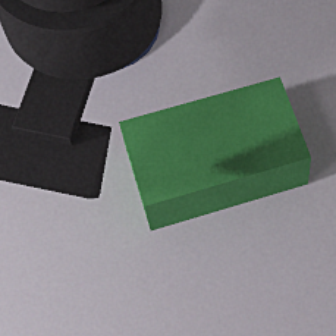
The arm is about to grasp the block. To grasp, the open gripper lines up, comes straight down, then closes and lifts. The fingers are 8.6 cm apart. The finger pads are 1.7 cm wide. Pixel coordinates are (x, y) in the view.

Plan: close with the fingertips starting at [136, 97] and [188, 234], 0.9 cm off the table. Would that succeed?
Yes
